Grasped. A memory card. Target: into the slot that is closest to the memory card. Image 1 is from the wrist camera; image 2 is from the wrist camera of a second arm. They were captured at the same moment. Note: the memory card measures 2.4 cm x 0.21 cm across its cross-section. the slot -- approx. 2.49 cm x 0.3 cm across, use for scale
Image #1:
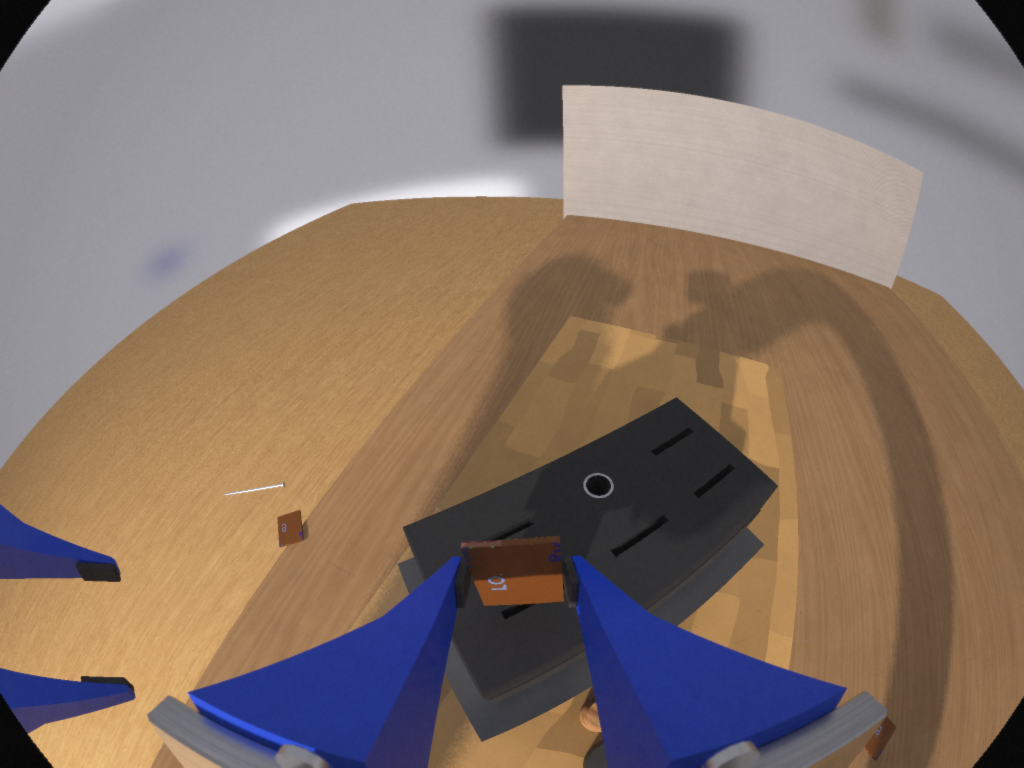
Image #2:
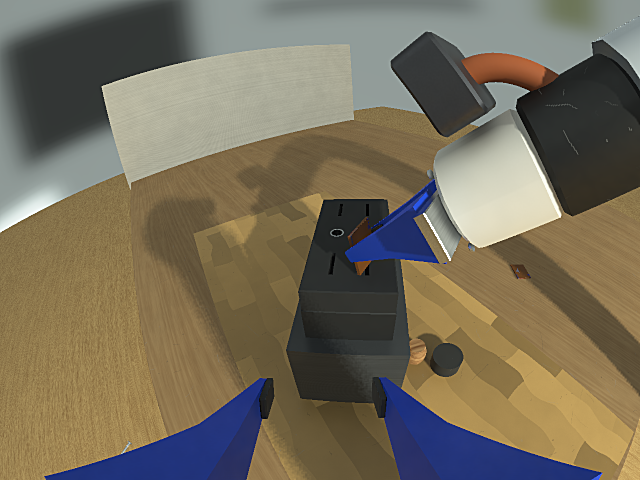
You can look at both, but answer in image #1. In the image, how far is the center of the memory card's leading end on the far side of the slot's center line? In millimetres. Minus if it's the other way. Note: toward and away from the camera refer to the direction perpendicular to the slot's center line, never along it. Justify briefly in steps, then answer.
Image #1: bottom at (523, 601), slot at (538, 597)
Image #2: bottom at (367, 264), slot at (367, 264)
Let g be the gap along the axis, d the offset away from image #1's camera, and s the offset to the right in image #1
s ≈ -4.4 mm
In image #1 it looks -1.6 mm out along the axis: 0.3 g + 0.95 d + 0.06 s = -1.6
In image #2 it looks -0.5 mm out along the axis: 0.78 g + 0.3 d + 0.55 s = -0.5
Solving: g = 3.4 mm, d = -2.5 mm
=> -2.5
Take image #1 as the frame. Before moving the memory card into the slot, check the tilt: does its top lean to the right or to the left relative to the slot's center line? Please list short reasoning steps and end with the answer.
Bottom at (523, 601)
30 mm back along its center line: (510, 547)
If it were straight, that would be at (521, 566)
The difference has a component of 10.7 px to the left
At about 4.2 px/mm, that's 10.7 / 4.2 = 2.5 mm
Its top leans asin(2.5 / 30) = 5° that way, so its bottom points to the right
=> Left
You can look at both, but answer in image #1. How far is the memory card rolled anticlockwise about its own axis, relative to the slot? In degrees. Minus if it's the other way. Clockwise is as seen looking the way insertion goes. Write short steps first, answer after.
Across its bottom, its midline runs from (484, 602) to (563, 598)
Matched to the slot, that would run from (488, 618) to (557, 583)
So it's rolled about 28° clockwise
=> -28
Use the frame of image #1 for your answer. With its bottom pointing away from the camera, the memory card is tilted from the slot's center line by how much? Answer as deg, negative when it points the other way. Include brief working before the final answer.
If it were straight, the memory card would be seen about 17° from end-on
It's seen about 28° from end-on
Its top leans 28 - 17 = 11° further from the camera, so its bottom points nearer to the camera
=> -11
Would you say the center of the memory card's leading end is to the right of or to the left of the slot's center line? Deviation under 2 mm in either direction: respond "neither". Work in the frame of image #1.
Left
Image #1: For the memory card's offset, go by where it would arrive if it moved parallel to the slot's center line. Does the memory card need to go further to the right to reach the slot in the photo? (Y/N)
Y
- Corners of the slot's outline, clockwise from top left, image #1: (500, 611), (569, 574), (574, 582), (505, 618)
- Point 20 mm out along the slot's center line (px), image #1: (539, 575)
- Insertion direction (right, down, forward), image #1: [0.04, 0.77, 0.64]
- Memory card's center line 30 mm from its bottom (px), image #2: (358, 229)
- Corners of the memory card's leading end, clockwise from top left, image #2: (373, 254), (376, 254), (360, 275), (357, 275)
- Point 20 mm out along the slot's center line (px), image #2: (367, 241)
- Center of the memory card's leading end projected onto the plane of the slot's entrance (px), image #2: (367, 268)
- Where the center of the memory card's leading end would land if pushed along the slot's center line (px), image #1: (524, 604)
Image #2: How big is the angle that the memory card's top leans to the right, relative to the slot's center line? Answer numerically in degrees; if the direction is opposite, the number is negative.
-11
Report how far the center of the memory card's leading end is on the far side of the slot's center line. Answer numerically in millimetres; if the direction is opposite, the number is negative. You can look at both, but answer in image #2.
-5.1
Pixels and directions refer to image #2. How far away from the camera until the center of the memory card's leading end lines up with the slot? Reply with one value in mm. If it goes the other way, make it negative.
5.1
